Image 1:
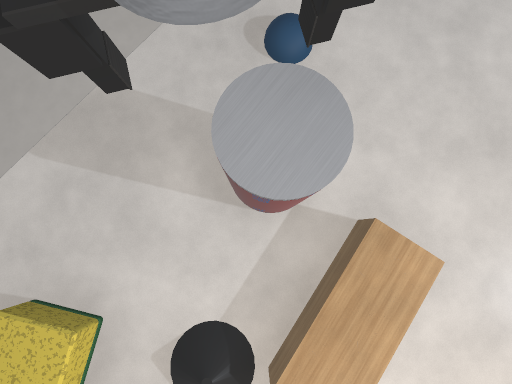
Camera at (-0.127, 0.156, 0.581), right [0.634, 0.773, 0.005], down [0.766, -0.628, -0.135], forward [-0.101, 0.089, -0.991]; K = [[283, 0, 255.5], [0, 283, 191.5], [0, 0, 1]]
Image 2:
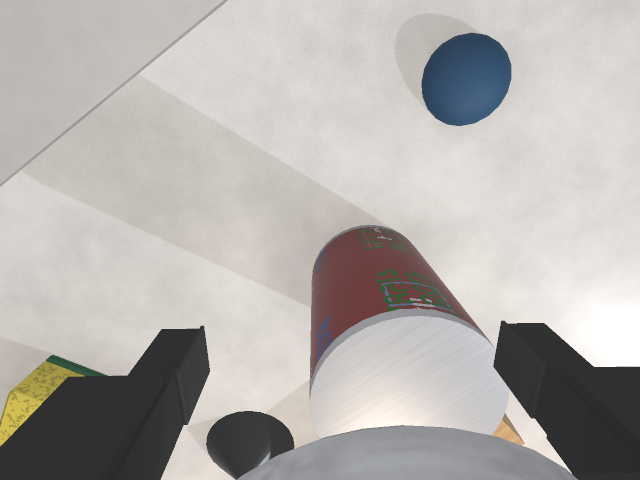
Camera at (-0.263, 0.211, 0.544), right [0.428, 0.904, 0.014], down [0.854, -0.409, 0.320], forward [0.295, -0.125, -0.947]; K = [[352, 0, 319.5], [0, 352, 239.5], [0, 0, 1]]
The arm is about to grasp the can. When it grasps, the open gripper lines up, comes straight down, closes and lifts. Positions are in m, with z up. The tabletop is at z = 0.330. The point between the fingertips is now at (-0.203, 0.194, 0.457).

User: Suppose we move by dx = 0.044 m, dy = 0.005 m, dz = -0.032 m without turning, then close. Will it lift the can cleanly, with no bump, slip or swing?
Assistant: Yes

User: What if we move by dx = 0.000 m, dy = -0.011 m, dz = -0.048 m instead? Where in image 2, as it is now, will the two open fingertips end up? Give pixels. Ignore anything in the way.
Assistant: (217, 289) and (416, 285)

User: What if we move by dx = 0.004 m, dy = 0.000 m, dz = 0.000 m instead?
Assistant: (214, 359) and (500, 354)

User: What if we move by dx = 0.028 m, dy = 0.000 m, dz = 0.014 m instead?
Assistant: (246, 457) and (549, 451)

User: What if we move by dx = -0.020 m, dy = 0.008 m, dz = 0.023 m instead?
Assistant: (156, 330) and (559, 323)
